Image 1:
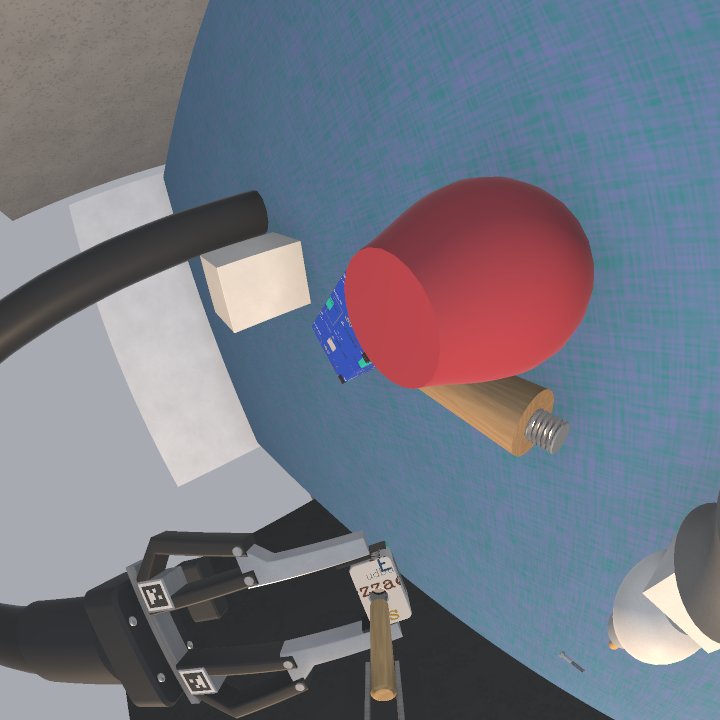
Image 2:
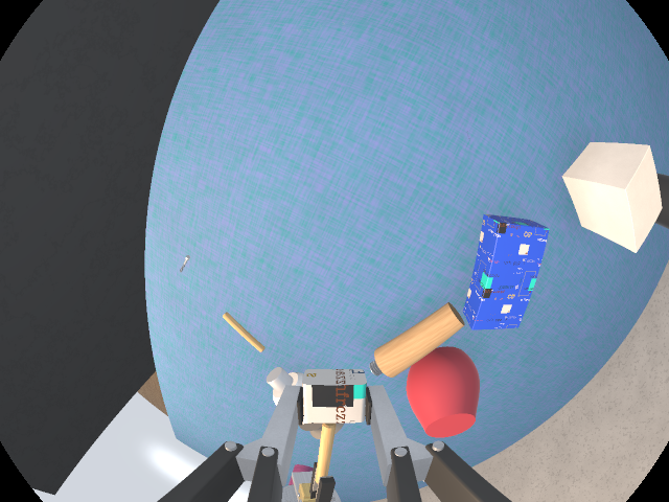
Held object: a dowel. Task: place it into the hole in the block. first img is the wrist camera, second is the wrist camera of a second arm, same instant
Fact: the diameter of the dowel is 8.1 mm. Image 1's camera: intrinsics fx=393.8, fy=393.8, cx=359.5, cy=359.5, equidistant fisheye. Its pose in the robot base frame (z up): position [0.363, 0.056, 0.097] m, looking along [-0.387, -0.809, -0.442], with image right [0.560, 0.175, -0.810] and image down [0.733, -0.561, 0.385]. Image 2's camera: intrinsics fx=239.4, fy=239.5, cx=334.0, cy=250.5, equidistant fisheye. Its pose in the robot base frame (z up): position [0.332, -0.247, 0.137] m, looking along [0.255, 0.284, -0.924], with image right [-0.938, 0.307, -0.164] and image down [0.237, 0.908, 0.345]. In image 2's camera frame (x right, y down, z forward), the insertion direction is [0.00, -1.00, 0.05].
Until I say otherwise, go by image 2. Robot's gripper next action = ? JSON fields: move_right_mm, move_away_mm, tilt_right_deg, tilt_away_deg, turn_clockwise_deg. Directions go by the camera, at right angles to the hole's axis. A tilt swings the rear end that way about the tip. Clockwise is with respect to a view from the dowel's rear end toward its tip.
{"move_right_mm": 1.6, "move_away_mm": 0.5, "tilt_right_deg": 6, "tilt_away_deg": 1, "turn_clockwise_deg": 0}
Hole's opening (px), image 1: (379,596)
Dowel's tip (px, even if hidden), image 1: (379,605)
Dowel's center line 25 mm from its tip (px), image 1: (380,636)
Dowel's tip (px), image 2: (329,423)
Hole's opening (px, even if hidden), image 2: (332,415)
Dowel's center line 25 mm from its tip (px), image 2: (325,450)
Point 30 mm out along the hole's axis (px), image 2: (332,449)
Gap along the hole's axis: 0.58 cm
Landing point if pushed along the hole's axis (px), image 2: (329,415)
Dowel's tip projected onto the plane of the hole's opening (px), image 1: (379,600)
